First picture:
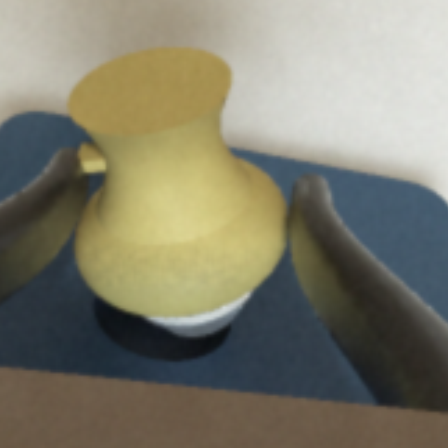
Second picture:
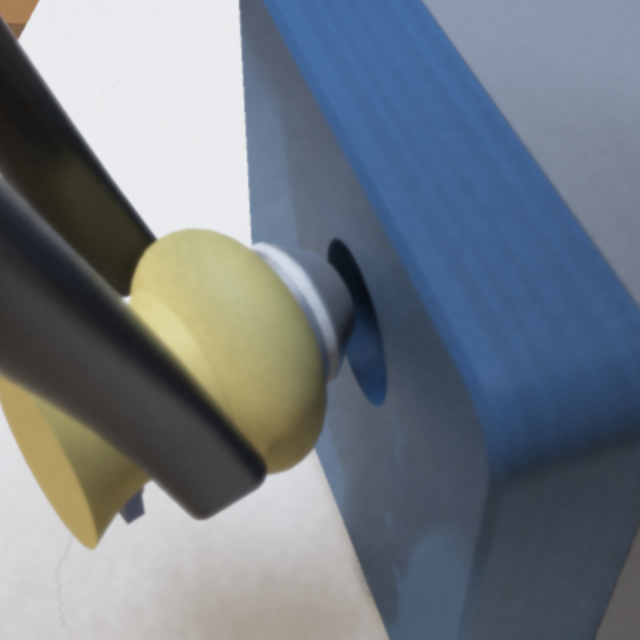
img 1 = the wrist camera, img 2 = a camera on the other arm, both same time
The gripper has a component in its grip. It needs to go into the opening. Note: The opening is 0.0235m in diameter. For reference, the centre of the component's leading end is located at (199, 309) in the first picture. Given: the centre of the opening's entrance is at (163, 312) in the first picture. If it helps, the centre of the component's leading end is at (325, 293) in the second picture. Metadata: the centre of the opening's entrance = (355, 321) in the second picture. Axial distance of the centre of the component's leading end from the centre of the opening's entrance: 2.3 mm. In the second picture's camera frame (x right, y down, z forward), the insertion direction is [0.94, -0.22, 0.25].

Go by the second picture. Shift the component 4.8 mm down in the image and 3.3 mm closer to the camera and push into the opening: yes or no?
No. Swing the component's rear end 14.1 degrees up in the image and 13.9 degrees farther from the camera, pivoting on its tip. Then make that move, and slide it straight in.

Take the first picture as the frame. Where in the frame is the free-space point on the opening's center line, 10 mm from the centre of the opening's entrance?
(172, 266)

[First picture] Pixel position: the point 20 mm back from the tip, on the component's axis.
(178, 215)

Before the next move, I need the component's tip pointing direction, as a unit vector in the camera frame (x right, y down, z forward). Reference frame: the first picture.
[0.14, 0.82, 0.55]

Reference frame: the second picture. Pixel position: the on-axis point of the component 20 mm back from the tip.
(206, 362)

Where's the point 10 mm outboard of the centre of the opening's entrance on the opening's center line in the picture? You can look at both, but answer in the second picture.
(285, 340)

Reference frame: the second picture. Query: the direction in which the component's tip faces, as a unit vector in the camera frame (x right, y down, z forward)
[0.77, -0.39, 0.49]

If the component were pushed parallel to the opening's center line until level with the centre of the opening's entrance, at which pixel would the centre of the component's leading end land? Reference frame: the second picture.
(340, 289)

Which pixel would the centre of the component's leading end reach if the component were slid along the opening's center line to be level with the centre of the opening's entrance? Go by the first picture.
(197, 319)
